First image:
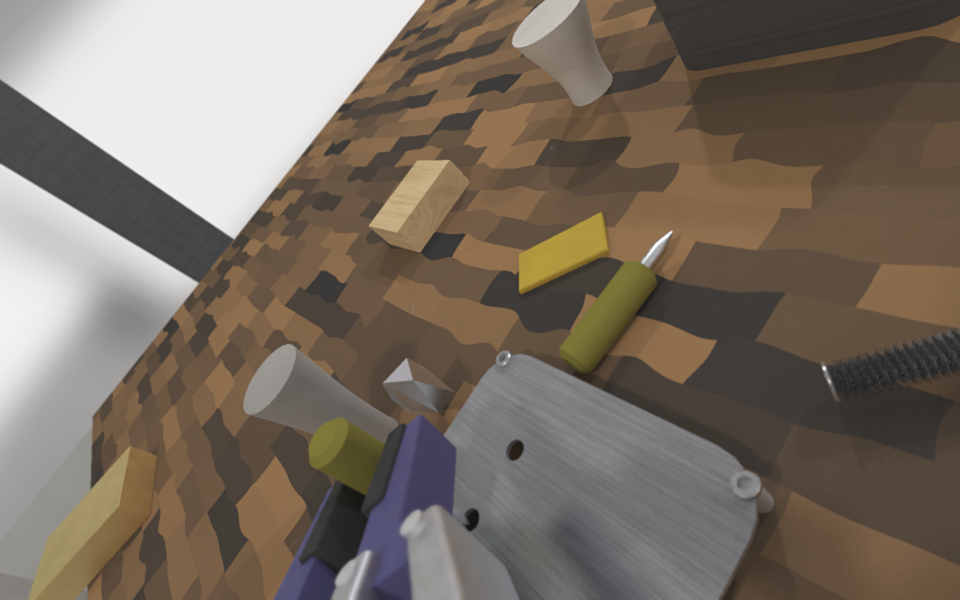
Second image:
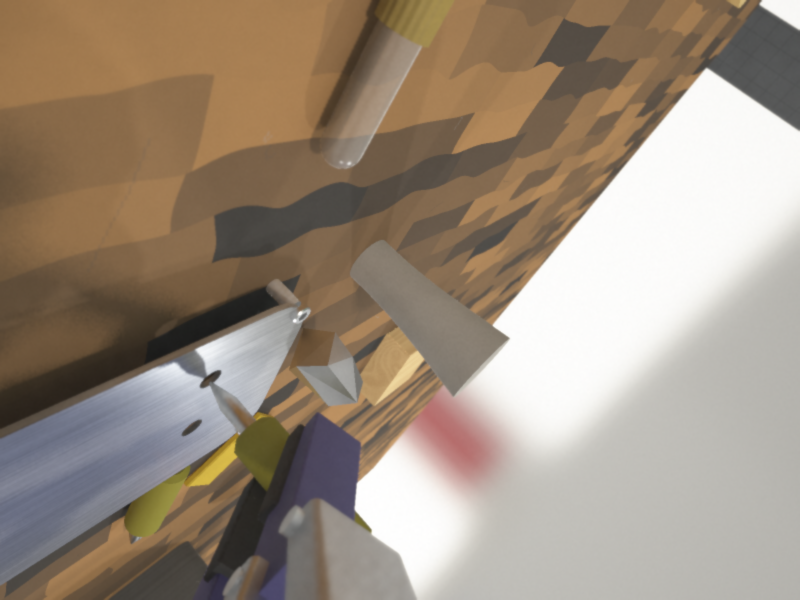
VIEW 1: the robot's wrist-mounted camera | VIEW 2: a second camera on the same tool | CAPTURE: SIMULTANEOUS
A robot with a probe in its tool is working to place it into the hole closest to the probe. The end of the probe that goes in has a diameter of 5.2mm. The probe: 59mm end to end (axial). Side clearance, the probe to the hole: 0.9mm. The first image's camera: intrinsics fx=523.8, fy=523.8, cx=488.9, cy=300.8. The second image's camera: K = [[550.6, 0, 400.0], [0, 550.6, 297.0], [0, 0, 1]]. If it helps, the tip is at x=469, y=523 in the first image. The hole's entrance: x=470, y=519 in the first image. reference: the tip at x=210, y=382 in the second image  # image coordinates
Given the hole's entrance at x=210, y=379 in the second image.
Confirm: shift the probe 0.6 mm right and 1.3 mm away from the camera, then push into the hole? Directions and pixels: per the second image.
No. Swing the probe's rear end 3 deg towards the camera, pivoting on its tip. Then make that move, and guide it straight in.
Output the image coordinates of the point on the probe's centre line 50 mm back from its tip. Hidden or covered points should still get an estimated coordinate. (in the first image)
x=348, y=453
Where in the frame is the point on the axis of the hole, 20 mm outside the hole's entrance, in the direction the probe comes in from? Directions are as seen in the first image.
x=427, y=499
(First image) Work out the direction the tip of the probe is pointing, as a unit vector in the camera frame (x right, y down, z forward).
[0.59, 0.59, 0.56]
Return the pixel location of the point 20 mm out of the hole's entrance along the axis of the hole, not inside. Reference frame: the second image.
x=257, y=433
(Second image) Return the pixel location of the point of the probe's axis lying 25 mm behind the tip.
x=270, y=452
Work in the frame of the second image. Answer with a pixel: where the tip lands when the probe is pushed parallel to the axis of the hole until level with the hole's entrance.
x=207, y=379
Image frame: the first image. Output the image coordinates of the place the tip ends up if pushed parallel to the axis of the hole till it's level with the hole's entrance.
x=471, y=524
